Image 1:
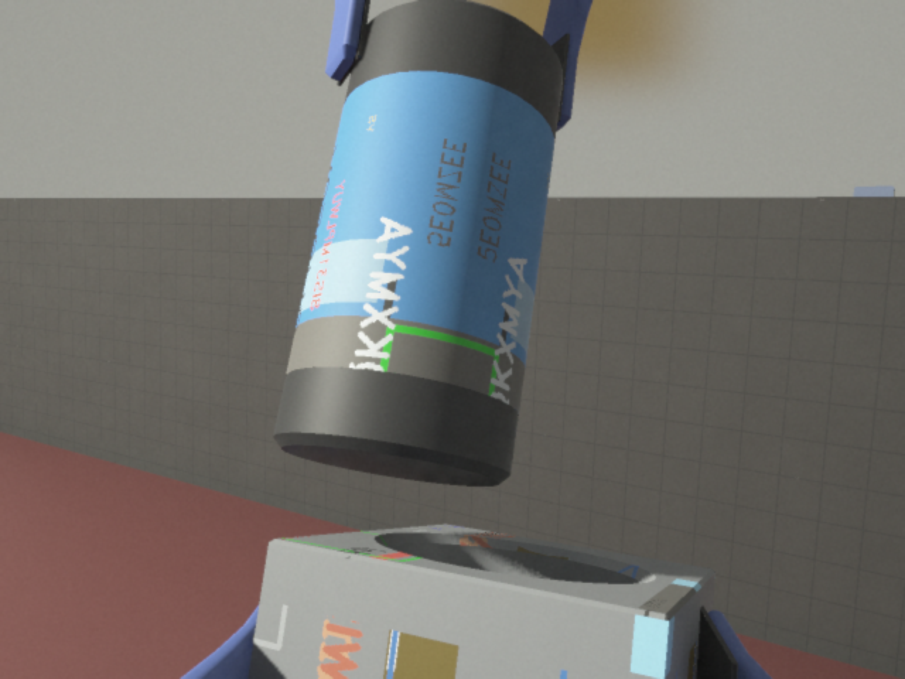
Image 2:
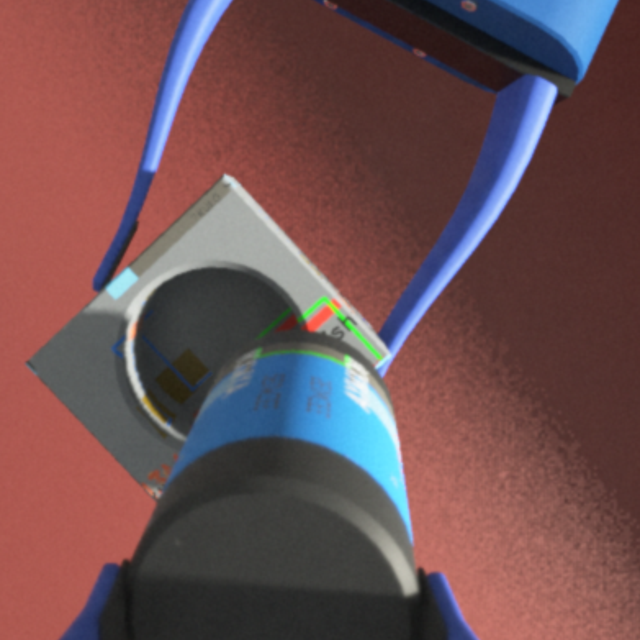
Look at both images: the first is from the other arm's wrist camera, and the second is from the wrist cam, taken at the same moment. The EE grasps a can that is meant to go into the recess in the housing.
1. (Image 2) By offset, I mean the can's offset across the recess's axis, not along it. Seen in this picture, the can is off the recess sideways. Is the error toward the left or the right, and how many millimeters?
Toward the right, 24 mm
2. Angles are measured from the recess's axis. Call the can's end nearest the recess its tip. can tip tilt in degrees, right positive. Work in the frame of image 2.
4
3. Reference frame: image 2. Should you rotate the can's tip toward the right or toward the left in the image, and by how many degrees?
Toward the left, 4°
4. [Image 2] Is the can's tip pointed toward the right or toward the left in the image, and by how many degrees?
Toward the right, 4°
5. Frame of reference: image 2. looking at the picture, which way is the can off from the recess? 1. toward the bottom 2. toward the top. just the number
1
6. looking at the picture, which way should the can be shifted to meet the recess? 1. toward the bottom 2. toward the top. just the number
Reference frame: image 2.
2
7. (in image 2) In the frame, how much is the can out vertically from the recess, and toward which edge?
13 mm, toward the bottom edge
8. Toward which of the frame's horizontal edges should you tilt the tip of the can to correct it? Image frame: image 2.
Toward the bottom edge
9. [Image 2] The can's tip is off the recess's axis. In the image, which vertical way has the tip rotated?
Up
